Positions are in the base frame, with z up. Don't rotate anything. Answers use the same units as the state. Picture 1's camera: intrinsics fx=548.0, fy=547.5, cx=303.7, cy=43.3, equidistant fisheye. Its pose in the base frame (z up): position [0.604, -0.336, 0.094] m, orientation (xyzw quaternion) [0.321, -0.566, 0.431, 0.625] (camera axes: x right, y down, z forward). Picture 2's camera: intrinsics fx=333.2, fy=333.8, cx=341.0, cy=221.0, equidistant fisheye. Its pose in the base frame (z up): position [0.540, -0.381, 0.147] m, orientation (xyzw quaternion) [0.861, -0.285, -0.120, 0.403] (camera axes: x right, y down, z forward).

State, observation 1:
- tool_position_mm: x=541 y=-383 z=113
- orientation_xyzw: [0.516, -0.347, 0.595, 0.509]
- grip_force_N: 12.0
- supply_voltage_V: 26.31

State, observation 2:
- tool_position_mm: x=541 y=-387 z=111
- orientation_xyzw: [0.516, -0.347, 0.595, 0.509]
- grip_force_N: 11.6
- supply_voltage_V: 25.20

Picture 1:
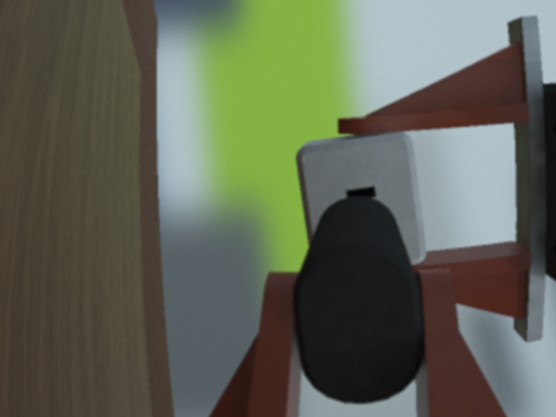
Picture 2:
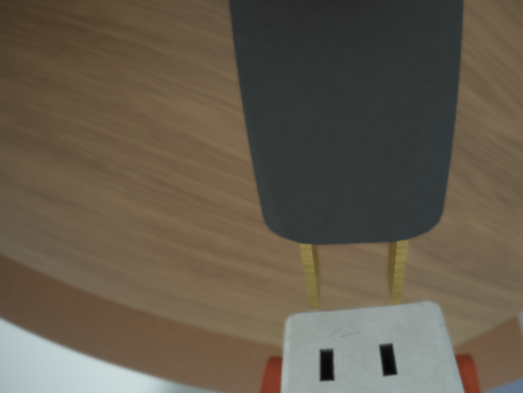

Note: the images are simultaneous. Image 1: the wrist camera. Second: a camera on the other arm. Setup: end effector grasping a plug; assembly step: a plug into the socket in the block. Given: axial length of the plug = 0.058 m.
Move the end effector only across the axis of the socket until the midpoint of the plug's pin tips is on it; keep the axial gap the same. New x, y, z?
x=541 y=-386 z=113
